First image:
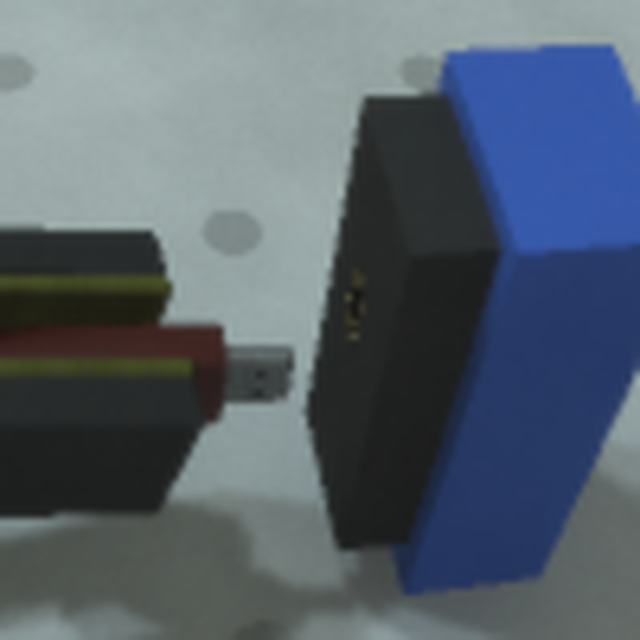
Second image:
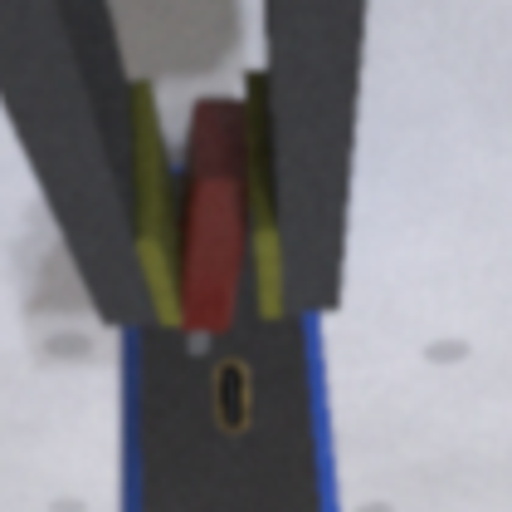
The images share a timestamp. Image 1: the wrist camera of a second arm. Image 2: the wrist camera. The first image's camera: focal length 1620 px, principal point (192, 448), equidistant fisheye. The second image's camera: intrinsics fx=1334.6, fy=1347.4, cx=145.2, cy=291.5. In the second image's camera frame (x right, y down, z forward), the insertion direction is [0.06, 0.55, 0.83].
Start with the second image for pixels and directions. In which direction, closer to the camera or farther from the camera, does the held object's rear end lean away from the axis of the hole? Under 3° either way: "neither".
neither
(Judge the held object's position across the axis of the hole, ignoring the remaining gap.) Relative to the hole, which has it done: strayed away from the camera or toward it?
away
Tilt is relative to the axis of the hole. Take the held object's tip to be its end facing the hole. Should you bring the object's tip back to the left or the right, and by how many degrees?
The right, 6°
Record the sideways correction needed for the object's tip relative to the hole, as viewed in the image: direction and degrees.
Right, 6°
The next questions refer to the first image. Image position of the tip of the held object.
(290, 373)
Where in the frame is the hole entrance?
(354, 307)
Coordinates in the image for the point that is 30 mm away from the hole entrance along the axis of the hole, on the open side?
(62, 335)
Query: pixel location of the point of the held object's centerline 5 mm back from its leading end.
(241, 374)
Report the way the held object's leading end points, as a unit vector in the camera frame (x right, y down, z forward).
[1.00, -0.02, 0.07]
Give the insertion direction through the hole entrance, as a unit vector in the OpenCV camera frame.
[0.99, -0.10, 0.12]
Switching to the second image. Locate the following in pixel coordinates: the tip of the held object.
(196, 324)
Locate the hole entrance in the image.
(232, 395)
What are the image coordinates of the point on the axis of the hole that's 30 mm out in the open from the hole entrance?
(231, 241)
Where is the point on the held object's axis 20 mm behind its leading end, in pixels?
(211, 217)
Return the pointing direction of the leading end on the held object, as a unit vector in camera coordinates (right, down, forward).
[-0.04, 0.55, 0.83]
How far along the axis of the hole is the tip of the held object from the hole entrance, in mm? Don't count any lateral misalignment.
7.0 mm
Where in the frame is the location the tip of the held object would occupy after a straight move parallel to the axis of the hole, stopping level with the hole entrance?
(198, 356)
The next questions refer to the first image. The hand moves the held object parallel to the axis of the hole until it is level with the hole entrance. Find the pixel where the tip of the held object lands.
(355, 366)
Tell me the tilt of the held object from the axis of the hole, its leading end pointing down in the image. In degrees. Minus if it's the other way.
5
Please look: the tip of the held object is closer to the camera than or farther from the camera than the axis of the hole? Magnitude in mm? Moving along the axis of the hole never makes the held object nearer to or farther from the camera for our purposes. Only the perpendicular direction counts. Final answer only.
2.2 mm farther
